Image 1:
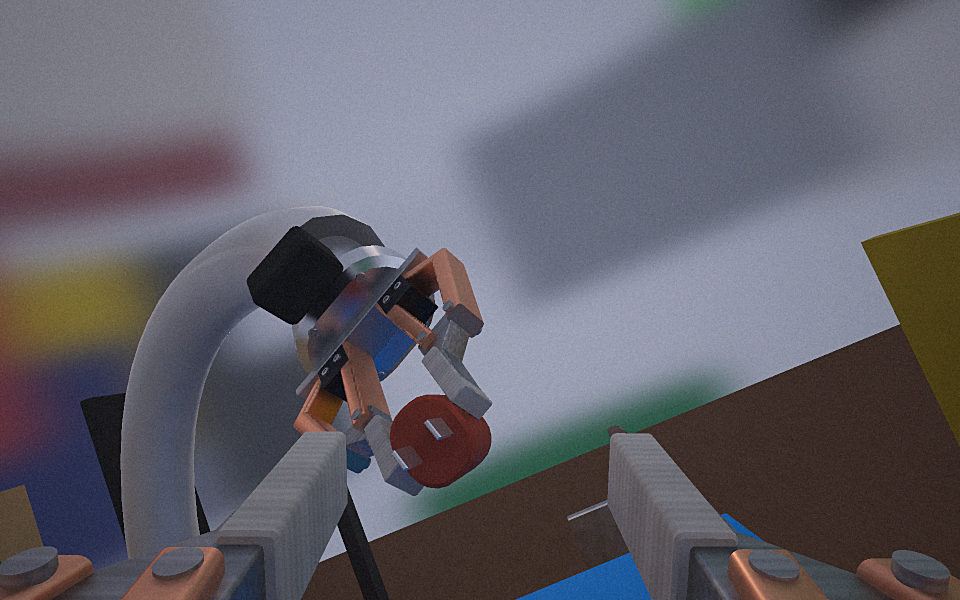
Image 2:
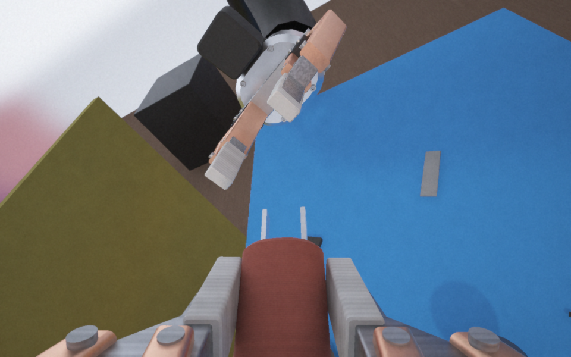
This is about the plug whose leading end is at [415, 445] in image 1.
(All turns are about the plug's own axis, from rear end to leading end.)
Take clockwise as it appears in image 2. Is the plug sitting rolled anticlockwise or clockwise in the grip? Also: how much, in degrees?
anticlockwise, 8°
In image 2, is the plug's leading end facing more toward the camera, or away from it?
away
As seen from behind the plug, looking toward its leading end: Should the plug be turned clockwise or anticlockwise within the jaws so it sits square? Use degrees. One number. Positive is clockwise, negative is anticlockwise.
8
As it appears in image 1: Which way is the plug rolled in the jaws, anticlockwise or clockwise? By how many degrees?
clockwise, 8°
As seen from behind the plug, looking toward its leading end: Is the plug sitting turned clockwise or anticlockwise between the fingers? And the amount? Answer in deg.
anticlockwise, 8°
